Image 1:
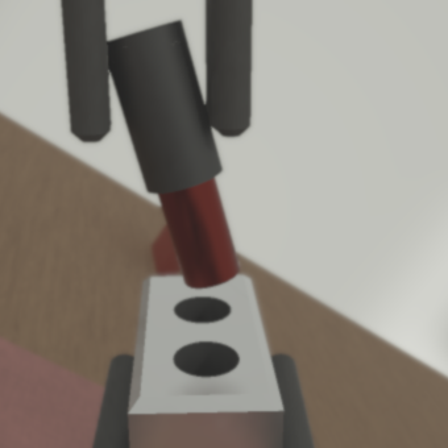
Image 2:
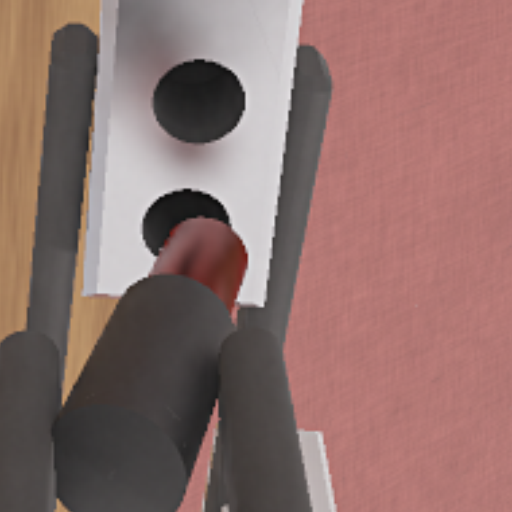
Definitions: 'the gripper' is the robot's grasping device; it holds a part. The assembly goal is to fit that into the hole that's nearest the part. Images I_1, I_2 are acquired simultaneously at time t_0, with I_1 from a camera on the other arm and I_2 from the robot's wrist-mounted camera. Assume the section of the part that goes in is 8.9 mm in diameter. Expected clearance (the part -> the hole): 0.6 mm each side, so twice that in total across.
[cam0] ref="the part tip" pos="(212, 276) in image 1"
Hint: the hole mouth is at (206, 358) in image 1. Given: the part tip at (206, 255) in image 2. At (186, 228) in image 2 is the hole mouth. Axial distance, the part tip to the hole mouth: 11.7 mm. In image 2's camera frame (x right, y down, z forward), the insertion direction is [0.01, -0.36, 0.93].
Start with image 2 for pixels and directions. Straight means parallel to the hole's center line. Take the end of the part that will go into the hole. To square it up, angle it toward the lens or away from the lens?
Toward the lens
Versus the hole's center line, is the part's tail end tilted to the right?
No
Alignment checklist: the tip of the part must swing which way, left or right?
left
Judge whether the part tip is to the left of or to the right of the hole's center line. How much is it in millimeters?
Right, 1.9 mm
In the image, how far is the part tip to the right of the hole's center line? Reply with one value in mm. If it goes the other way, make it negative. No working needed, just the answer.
1.9
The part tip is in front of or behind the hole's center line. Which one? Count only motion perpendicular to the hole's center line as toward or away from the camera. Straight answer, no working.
In front
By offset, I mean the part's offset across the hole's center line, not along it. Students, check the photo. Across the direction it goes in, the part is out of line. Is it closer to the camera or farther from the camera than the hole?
Closer
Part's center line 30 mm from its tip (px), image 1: (156, 82)
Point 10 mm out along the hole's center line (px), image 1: (205, 298)
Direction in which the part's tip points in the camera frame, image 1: [0.27, 0.93, 0.25]
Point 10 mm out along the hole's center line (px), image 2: (190, 278)
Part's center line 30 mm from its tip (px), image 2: (136, 417)
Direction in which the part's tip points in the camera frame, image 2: [0.26, -0.27, 0.93]
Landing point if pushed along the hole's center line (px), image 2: (200, 197)
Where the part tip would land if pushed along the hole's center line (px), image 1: (213, 344)
